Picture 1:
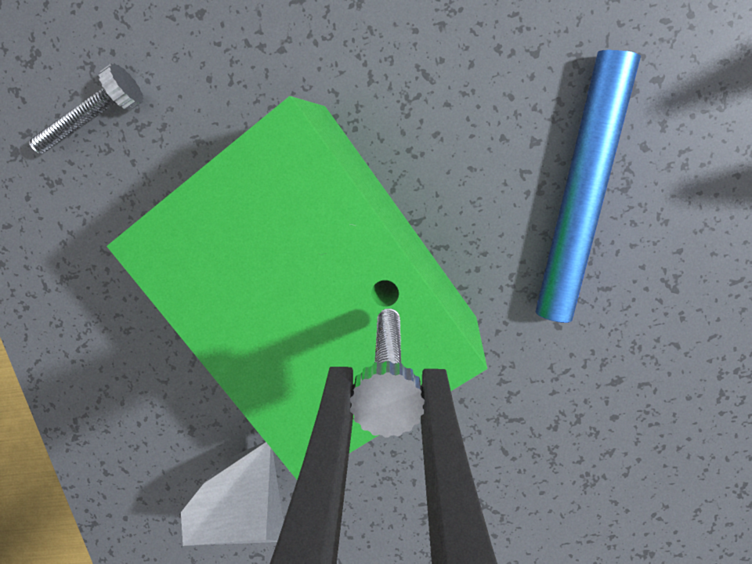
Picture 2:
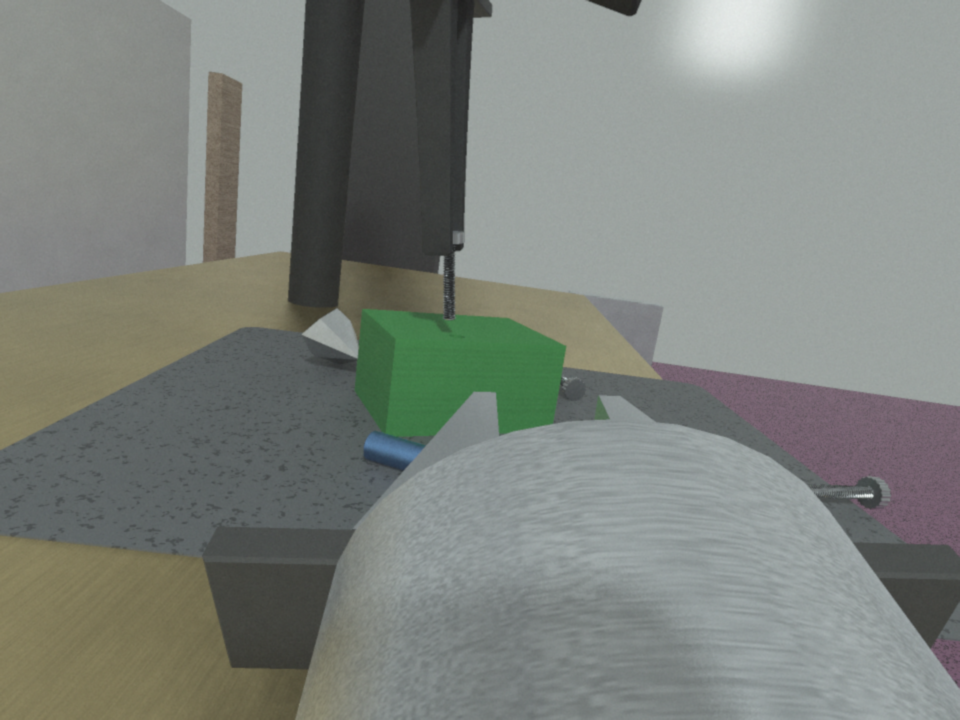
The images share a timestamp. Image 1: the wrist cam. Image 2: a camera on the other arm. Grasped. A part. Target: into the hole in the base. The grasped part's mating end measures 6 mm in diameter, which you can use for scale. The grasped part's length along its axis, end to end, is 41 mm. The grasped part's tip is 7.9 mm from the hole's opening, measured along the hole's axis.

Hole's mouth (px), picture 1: (385, 293)
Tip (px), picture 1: (388, 318)
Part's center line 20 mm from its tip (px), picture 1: (388, 354)
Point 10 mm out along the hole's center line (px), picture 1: (381, 303)
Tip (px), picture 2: (449, 319)
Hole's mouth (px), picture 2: (457, 336)
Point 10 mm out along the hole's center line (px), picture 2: (459, 315)
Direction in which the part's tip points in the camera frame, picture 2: [-0.02, 0.96, 0.28]
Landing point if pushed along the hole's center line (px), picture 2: (447, 335)
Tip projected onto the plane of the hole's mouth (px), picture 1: (391, 309)

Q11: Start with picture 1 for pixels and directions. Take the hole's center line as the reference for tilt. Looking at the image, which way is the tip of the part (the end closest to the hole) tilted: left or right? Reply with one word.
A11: left

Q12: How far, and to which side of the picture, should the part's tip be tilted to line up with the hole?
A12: 6° to the right

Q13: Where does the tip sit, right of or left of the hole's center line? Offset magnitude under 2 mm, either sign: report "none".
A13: Right

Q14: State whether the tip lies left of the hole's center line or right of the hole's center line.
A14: Right

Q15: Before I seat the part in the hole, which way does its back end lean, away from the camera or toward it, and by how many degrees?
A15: Away from the camera, by 5 degrees.

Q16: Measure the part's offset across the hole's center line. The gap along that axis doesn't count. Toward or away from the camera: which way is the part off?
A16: Away from the camera

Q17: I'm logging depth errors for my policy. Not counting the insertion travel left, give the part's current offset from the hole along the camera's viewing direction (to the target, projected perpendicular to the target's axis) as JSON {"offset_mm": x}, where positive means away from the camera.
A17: {"offset_mm": 3.9}
